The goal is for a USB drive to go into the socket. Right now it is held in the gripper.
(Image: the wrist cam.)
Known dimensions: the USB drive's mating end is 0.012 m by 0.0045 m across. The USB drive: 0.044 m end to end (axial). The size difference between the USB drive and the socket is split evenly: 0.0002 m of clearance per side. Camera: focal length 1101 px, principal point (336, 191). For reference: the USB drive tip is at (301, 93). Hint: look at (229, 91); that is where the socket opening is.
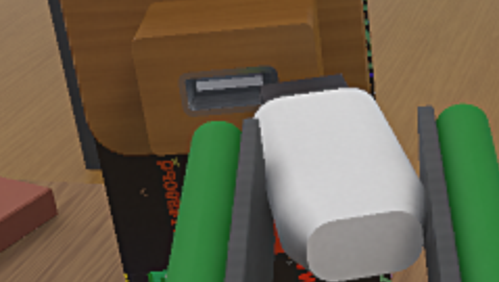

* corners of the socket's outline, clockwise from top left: (184, 79), (270, 71), (274, 103), (189, 110)
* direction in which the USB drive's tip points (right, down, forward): [-0.18, -0.45, 0.88]
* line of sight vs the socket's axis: 24 degrees
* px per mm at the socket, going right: 7.0
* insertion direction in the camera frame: [0.00, -0.47, 0.88]
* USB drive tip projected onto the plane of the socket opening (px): (302, 87)
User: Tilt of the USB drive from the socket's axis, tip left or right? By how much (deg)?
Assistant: left, 10 degrees
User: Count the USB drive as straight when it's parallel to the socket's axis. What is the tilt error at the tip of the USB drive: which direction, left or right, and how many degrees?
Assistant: Left, 10°
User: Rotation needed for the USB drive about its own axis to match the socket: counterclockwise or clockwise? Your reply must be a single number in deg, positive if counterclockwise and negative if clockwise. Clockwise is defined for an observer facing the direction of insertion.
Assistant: 1
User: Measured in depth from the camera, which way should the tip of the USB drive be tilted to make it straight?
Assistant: Toward the camera
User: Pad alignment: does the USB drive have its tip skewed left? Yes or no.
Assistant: yes
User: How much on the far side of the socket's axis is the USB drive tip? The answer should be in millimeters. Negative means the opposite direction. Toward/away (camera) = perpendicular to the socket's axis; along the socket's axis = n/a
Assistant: -2.3
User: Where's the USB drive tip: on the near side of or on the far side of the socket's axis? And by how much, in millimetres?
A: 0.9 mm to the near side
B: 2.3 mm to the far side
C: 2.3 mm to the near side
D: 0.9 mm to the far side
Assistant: C
